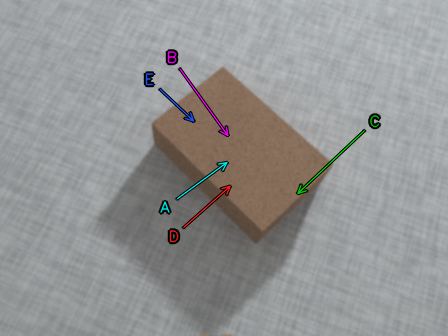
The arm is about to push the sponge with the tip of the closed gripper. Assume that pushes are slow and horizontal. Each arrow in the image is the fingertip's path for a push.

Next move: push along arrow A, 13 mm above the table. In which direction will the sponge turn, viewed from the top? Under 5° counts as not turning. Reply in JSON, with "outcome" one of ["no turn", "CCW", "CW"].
{"outcome": "no turn"}
